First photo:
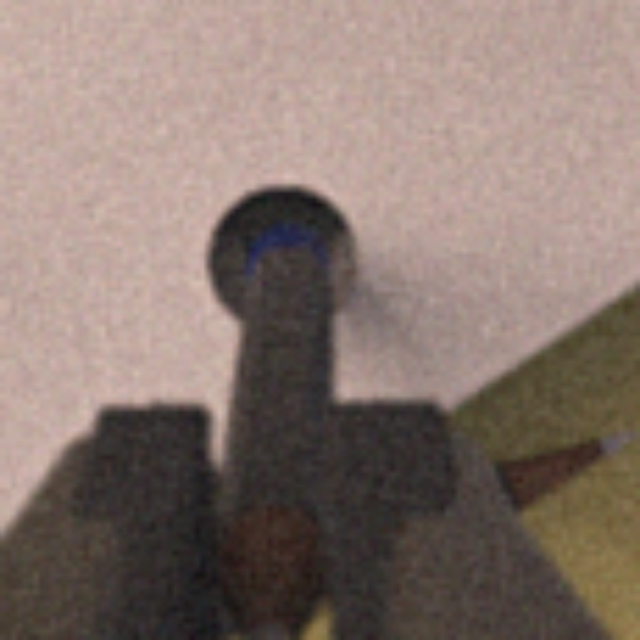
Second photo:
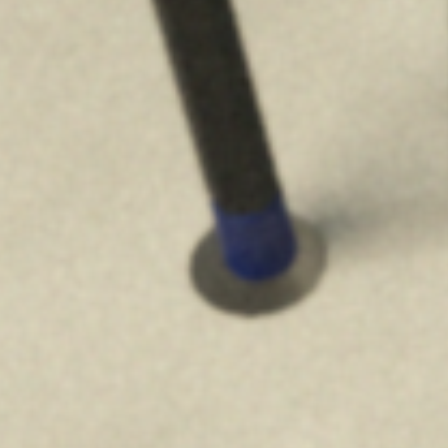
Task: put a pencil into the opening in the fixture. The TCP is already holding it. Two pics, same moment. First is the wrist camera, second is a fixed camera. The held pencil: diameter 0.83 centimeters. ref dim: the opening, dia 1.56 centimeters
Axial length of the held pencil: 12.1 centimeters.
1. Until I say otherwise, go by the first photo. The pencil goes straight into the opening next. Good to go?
Yes. It's lined up and straight, so push it straight in.
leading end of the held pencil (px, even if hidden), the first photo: (290, 263)
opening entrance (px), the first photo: (283, 261)
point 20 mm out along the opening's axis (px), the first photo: (282, 298)
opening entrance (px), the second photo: (258, 262)
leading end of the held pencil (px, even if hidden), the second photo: (263, 257)
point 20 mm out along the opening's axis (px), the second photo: (227, 147)
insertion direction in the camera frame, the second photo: [-0.01, 0.56, 0.83]
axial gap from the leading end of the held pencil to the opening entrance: 0 mm
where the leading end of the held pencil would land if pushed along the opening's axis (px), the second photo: (263, 258)
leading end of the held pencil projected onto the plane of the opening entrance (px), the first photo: (290, 263)
